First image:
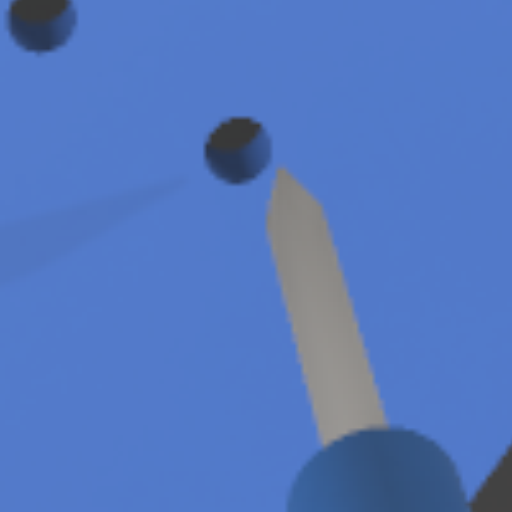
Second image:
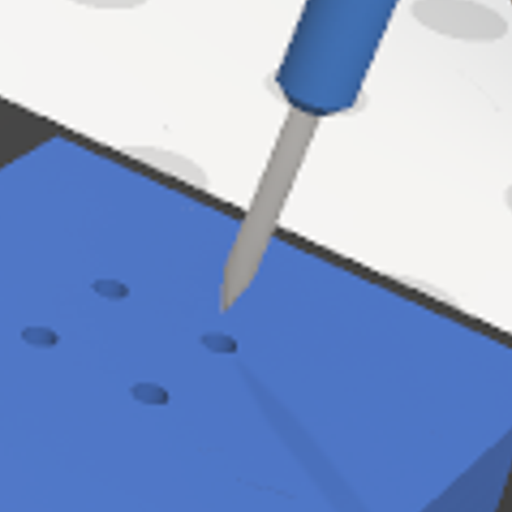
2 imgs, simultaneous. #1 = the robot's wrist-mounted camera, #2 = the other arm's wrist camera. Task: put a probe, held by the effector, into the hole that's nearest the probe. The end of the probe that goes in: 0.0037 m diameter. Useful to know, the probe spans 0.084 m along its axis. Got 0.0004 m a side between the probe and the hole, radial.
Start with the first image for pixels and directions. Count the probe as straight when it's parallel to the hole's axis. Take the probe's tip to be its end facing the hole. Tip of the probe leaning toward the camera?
Yes

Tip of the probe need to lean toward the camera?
No

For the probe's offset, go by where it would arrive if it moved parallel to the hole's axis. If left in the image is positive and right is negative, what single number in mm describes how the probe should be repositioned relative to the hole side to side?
+2.3 mm

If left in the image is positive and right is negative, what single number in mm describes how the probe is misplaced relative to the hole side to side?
-2.3 mm

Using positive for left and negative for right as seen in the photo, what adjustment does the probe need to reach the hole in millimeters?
+2.3 mm

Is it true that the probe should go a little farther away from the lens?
No

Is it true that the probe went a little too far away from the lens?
Yes
